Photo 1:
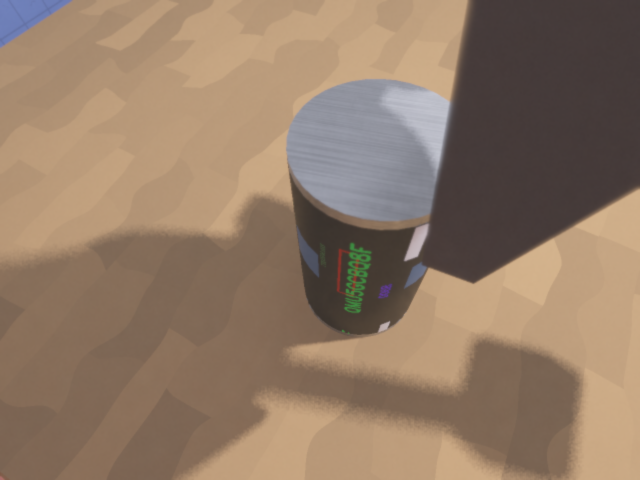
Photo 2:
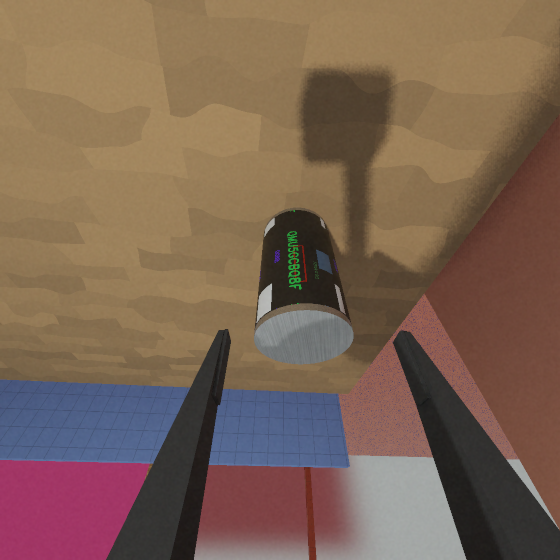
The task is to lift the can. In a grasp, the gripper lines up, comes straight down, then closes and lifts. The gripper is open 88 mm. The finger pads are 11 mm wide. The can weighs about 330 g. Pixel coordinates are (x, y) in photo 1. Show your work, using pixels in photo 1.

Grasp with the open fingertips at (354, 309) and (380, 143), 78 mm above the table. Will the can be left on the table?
Way in: clear.
The fingers overlap it by 44 mm from their tips.
Width at the pads: 65 mm
Once gripped, the pads press on it head-on.
Weight: about 330 g
Center of mass: (366, 232), 0 mm horizontally from the middle of where it's gripped
The pads can hold that.
Answer: No.
